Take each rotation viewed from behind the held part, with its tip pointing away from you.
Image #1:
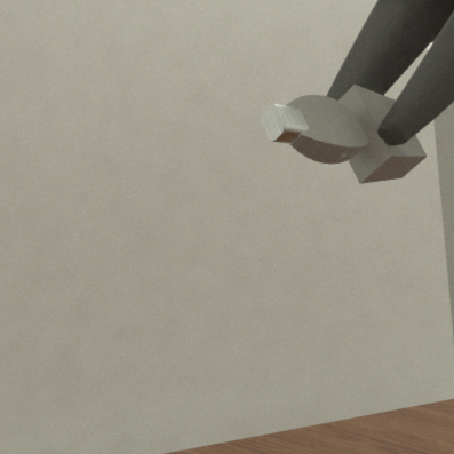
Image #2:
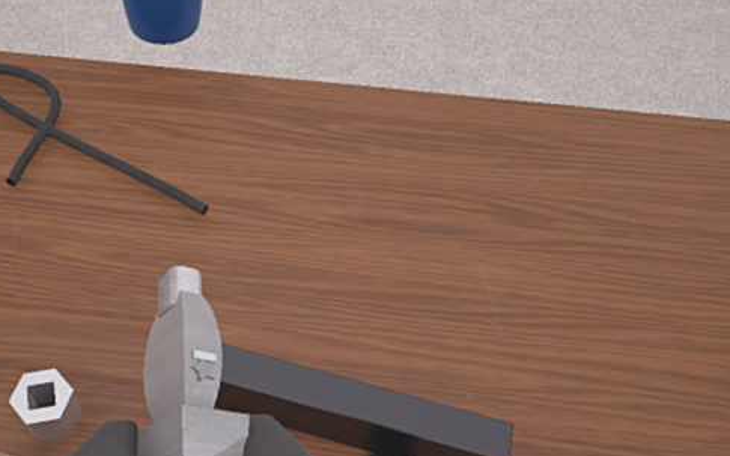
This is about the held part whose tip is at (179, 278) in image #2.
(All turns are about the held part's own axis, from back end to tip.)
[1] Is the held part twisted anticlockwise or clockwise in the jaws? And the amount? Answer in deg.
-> Clockwise, 31°
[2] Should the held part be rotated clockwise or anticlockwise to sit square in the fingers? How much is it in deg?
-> Anticlockwise, 31°
